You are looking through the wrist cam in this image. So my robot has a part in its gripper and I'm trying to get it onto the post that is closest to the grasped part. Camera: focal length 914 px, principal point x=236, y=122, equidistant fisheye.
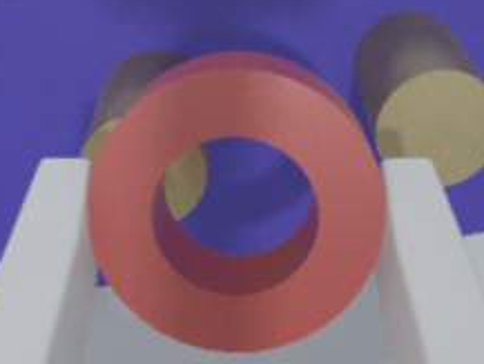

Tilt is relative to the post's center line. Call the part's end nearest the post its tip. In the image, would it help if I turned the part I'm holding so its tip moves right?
No
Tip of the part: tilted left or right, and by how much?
Right by 4°
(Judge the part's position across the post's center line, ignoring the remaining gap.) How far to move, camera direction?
8 mm away from the camera.
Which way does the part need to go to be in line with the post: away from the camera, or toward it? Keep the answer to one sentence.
It needs to go away from the camera.
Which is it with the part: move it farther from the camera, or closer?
Move it farther from the camera, 8 mm.
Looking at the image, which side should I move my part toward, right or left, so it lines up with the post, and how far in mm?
Left, 16 mm
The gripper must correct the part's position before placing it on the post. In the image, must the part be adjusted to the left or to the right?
To the left
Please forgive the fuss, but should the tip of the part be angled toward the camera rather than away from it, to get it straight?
Yes
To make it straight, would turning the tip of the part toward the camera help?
Yes
